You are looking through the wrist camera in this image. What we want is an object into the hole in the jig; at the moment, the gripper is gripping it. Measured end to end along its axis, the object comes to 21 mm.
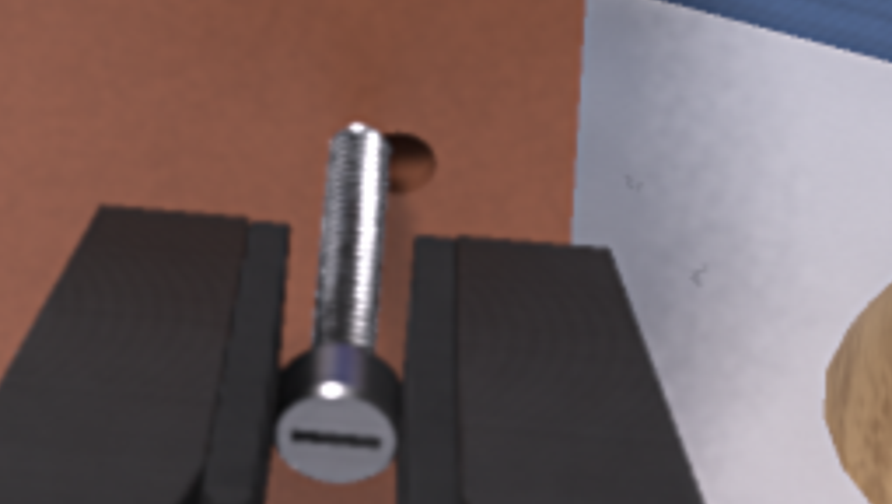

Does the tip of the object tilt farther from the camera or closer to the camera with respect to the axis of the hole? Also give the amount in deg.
closer, 3 degrees
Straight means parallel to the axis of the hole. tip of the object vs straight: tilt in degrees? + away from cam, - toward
-3°
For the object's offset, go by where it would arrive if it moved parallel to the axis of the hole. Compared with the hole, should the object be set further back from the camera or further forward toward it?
Further back
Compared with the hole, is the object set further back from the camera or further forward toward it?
Further forward
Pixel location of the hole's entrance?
x=398, y=163
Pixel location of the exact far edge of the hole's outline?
x=397, y=193
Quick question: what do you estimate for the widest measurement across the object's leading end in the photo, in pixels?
61 px
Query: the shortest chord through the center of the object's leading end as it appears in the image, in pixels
48 px
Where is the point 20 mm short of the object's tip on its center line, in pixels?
x=337, y=424
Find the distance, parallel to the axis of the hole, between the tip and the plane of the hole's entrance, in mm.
2.1 mm
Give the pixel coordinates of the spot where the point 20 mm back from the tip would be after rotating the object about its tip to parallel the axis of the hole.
x=346, y=409
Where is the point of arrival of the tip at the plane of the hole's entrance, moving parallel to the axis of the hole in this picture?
x=360, y=123
